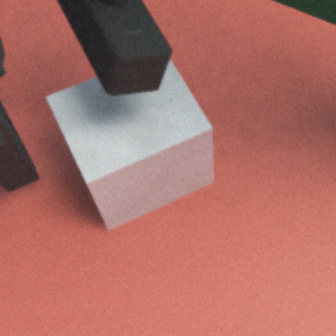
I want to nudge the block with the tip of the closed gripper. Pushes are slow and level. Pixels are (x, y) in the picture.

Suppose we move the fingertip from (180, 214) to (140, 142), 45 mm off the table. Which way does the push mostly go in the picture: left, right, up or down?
up

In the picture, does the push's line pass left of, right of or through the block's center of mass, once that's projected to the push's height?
Through it

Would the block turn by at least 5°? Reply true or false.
false
